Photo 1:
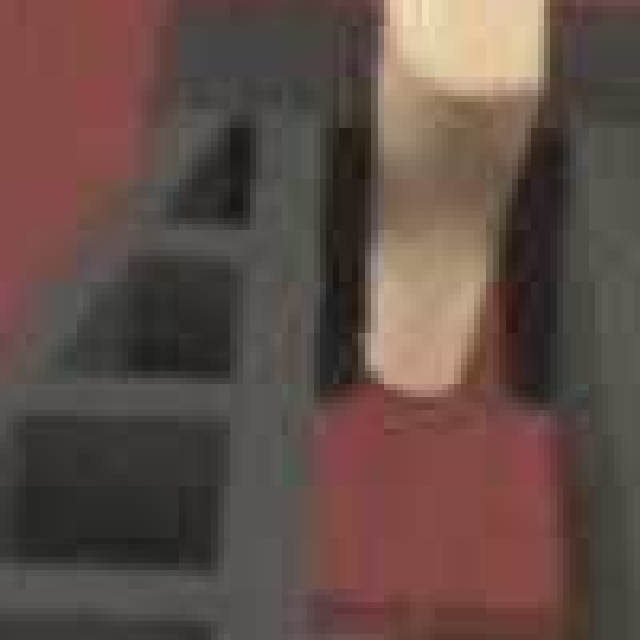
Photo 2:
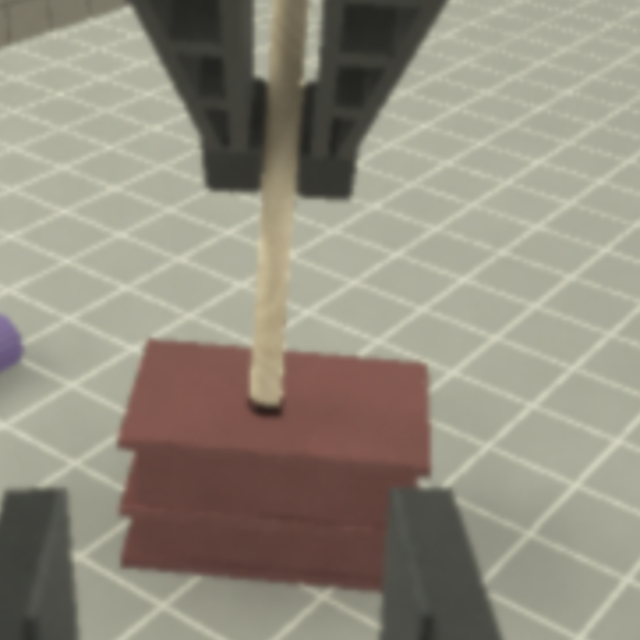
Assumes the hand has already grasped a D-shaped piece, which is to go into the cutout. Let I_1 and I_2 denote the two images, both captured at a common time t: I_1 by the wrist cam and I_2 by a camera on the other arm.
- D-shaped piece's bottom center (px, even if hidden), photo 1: (422, 331)
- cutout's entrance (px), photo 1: (421, 326)
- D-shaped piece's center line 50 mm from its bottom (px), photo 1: (454, 164)
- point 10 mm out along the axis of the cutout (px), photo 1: (426, 299)
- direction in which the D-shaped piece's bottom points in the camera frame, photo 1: [-0.02, 0.27, 0.96]
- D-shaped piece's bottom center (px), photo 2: (269, 395)
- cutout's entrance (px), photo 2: (268, 405)
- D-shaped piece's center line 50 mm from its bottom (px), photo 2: (285, 154)
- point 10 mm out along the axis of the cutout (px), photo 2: (271, 362)
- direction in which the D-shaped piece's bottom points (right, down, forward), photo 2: [-0.04, 0.76, 0.65]
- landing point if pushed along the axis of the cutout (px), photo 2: (268, 407)
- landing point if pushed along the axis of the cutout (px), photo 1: (420, 338)

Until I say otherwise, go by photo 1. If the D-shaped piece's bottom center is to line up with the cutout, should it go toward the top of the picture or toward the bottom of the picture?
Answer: up

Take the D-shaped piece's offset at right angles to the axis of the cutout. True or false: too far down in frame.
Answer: True

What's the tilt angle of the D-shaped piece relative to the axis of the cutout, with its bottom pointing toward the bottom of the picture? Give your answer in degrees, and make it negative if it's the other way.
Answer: 0.0

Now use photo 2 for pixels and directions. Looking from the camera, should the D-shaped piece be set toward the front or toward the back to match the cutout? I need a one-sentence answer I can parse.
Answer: It should be set toward the back.

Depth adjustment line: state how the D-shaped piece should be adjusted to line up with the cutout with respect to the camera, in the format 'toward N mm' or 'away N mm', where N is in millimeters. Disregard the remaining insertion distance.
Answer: away 1 mm
